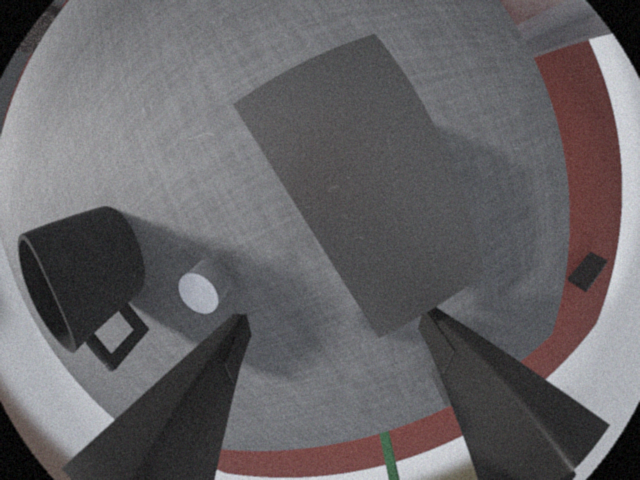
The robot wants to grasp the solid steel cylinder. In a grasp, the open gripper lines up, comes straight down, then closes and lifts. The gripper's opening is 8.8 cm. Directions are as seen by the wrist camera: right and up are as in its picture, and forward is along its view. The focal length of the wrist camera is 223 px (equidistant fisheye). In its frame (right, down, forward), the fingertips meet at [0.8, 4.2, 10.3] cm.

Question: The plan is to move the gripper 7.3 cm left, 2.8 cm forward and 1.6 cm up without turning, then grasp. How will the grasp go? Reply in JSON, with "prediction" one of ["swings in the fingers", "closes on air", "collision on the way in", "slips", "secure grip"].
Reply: {"prediction": "secure grip"}

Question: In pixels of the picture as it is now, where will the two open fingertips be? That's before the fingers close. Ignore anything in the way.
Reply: [167, 277] and [286, 281]

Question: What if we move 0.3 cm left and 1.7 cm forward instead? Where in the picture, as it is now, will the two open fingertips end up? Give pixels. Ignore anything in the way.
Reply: [252, 314] and [403, 309]

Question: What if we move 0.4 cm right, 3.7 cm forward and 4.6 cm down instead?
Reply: [275, 364] and [397, 359]

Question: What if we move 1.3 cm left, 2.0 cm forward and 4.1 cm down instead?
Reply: [245, 367] and [381, 366]

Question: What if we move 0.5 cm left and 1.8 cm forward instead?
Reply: [251, 313] and [400, 309]

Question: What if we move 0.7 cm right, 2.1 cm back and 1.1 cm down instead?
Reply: [254, 365] and [449, 352]

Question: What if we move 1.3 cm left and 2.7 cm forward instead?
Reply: [242, 307] and [383, 305]

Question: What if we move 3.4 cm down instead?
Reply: [255, 378] and [412, 371]

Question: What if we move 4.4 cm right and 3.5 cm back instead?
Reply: [344, 363] and [522, 326]
